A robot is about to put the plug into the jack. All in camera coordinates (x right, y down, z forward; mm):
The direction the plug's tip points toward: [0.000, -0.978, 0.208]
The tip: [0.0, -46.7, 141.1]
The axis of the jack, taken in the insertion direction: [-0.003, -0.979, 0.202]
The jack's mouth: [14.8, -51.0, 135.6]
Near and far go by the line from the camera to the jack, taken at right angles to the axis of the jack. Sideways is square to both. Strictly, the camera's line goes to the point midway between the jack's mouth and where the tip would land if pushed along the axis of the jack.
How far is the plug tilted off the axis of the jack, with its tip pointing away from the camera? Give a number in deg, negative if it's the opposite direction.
0
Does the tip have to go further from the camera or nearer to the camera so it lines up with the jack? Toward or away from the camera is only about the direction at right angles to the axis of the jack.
Nearer
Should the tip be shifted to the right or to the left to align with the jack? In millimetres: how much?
15.1 mm right
